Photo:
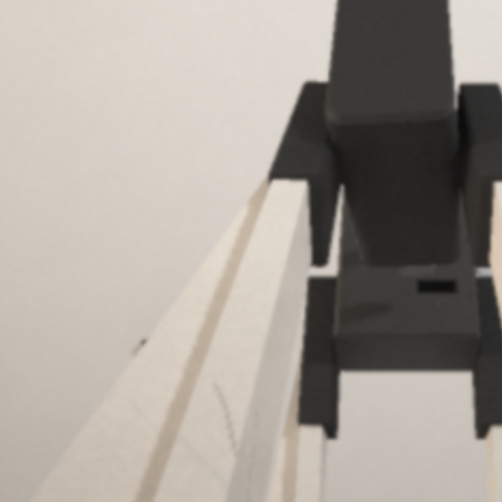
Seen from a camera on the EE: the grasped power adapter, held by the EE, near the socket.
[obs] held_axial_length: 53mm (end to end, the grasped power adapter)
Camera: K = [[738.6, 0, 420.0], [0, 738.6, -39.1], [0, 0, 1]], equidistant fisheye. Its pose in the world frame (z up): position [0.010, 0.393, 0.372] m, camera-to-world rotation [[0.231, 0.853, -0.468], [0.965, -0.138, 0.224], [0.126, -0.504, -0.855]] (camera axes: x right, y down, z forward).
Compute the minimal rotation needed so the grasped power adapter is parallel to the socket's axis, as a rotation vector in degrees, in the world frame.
[-4, 1, -2]
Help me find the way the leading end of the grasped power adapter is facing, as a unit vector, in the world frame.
[0.42, 0.08, -0.91]
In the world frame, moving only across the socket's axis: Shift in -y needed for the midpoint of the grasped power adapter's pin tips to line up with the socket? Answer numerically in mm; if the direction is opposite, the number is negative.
-4.3
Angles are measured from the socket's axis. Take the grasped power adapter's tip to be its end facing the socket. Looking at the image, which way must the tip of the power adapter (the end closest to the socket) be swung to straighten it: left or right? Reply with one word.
left
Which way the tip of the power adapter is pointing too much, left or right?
It points too much to the right.
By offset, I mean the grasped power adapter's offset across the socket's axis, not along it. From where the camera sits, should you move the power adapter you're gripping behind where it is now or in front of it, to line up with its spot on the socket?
Behind
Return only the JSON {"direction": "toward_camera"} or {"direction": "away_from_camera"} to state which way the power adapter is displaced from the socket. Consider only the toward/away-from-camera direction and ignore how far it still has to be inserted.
{"direction": "toward_camera"}
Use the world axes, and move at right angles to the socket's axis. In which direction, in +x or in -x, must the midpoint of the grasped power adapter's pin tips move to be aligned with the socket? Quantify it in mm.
0.5 mm -x
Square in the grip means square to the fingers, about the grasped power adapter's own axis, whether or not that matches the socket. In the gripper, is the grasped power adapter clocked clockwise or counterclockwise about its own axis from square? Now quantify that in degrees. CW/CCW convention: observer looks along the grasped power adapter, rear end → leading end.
0°
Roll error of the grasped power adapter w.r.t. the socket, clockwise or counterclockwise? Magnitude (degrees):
0°
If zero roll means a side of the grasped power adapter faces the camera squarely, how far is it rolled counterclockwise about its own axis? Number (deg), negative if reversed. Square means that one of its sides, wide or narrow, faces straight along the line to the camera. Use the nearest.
-6
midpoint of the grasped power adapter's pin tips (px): (417, 244)
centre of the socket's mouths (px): (436, 258)
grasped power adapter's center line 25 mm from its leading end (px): (406, 165)
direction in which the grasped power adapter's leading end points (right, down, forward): [0.06, 0.80, 0.60]
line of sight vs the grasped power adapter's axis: 31°
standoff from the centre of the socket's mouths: 8.3 mm
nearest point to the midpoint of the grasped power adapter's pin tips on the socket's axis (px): (438, 237)
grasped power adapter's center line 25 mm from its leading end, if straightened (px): (419, 164)
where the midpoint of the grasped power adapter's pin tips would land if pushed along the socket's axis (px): (416, 265)
